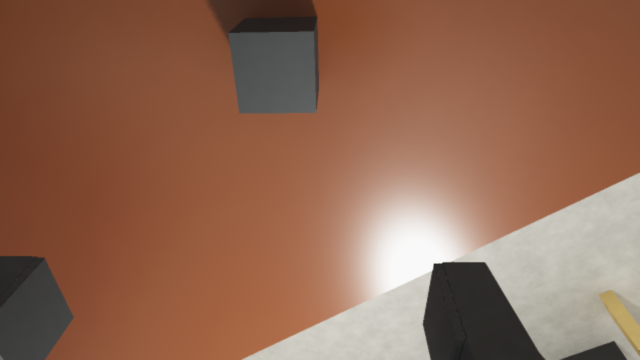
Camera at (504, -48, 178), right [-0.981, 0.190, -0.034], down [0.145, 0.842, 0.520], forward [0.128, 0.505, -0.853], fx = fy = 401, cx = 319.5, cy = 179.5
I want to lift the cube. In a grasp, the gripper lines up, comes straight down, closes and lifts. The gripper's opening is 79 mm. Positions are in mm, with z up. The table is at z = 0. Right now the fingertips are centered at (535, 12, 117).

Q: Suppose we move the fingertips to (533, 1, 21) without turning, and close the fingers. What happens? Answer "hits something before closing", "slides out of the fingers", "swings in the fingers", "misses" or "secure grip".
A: secure grip
